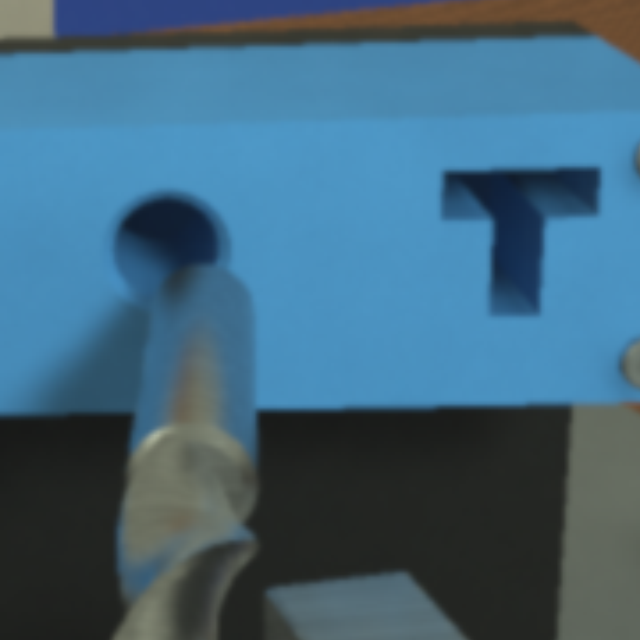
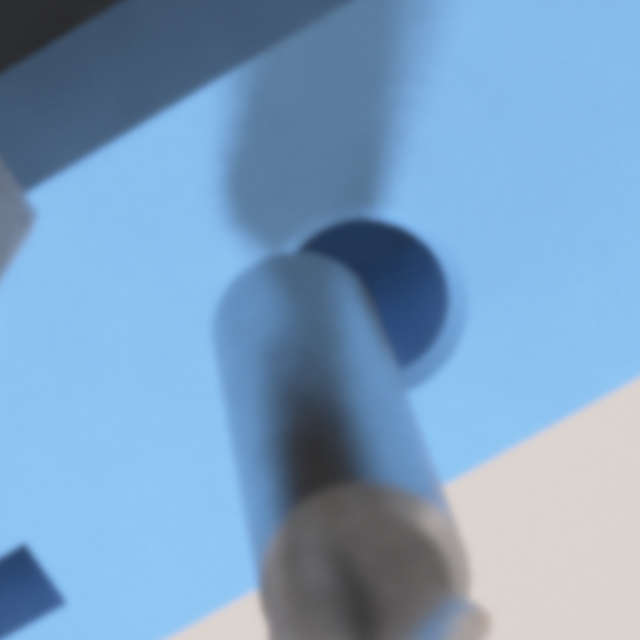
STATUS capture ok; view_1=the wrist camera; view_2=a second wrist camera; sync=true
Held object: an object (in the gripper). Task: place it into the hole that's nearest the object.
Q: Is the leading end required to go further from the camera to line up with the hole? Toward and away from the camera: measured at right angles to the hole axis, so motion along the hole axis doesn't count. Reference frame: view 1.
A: no
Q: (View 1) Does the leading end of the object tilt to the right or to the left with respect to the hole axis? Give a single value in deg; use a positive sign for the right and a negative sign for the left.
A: +5.8
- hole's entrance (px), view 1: [166, 252]
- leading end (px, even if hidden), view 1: [202, 309]
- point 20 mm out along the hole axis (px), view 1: [177, 305]
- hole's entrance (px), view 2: [364, 305]
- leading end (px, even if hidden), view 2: [293, 327]
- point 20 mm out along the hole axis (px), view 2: [370, 405]
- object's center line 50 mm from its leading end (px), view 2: [368, 596]
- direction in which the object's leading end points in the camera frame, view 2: [-0.04, -0.24, 0.97]
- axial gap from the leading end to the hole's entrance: 9 mm
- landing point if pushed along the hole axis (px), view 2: [293, 283]
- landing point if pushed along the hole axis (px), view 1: [196, 284]
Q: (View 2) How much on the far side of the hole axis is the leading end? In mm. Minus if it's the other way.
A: -2
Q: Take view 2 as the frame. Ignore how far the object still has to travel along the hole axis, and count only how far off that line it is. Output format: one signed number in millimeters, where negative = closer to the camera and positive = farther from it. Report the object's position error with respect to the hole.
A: -2
